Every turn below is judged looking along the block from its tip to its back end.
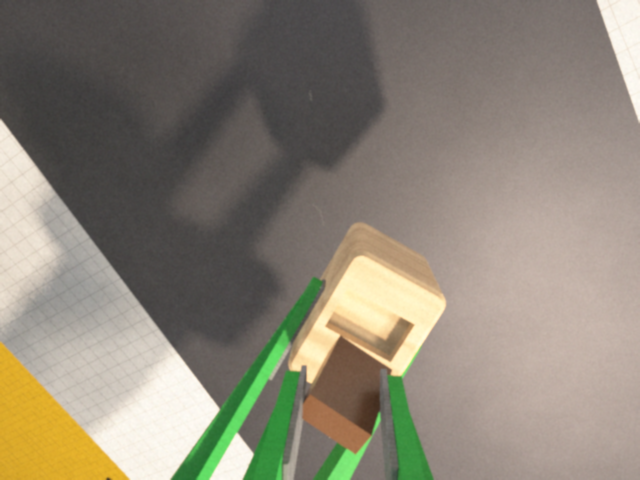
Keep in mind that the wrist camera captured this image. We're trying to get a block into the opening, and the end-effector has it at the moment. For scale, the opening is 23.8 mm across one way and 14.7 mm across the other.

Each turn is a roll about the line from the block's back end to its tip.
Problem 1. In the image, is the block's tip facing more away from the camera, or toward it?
away

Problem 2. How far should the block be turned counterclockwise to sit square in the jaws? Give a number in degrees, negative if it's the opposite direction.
-28

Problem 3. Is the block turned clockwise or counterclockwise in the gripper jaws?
counterclockwise
